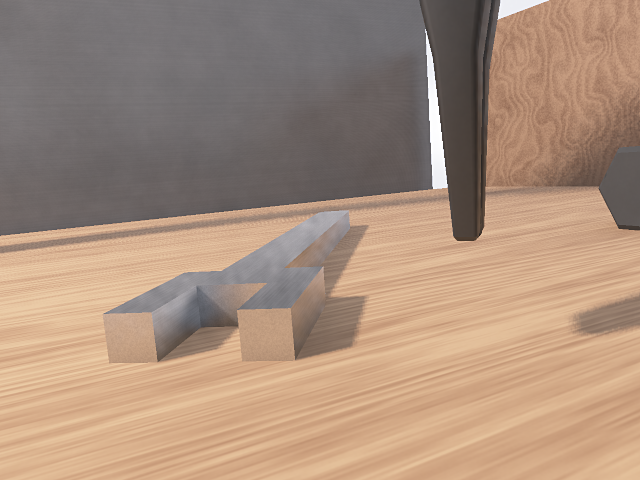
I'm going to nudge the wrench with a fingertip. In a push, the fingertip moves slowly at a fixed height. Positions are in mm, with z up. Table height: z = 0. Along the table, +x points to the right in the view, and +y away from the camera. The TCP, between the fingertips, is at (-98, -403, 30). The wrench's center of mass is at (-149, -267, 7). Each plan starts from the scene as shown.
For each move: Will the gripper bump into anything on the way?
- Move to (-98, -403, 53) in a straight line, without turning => No.
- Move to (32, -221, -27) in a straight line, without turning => Yes.
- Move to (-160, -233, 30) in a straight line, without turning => No.
